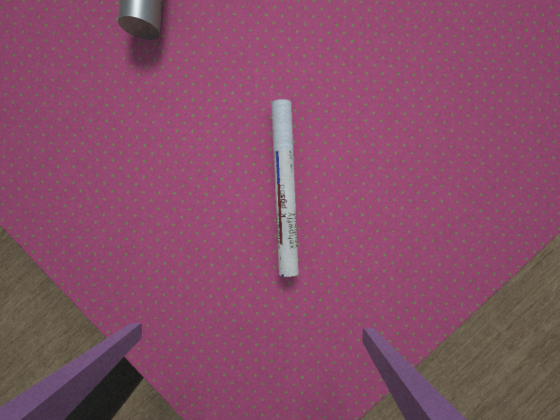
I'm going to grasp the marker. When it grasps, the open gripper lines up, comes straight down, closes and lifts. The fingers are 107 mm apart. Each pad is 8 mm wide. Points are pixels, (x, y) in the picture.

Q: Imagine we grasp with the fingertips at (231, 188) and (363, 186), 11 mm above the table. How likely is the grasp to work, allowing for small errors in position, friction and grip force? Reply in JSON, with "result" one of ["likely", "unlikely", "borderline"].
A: {"result": "borderline"}
